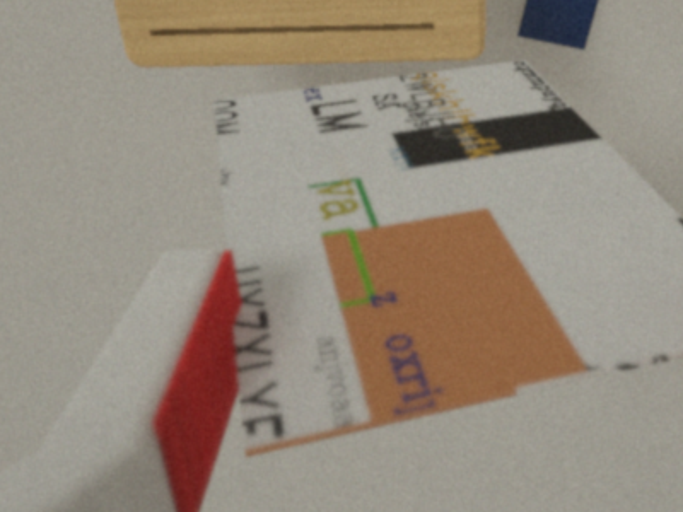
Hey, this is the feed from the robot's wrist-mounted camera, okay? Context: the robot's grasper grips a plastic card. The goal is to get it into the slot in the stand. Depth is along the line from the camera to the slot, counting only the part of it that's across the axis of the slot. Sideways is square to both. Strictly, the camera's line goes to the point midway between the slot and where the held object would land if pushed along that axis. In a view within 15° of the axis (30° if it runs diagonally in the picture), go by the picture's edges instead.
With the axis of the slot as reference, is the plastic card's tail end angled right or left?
right

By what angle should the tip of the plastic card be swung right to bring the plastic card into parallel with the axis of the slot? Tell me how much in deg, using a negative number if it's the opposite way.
13

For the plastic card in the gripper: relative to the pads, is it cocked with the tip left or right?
left

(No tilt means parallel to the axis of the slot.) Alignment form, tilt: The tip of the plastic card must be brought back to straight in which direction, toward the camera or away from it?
The tip must be brought back 11° toward the camera.

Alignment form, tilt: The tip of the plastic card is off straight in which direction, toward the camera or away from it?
The tip is off straight by 11° away from the camera.

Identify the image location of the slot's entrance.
(292, 29)

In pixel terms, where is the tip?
(376, 81)

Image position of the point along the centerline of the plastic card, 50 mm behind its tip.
(446, 213)

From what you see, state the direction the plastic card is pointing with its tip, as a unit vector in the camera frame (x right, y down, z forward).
[-0.31, -0.39, 0.87]

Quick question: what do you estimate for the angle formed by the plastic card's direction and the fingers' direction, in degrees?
17°

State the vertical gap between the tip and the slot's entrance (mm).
21.6 mm

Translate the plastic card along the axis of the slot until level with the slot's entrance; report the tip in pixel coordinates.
(387, 33)
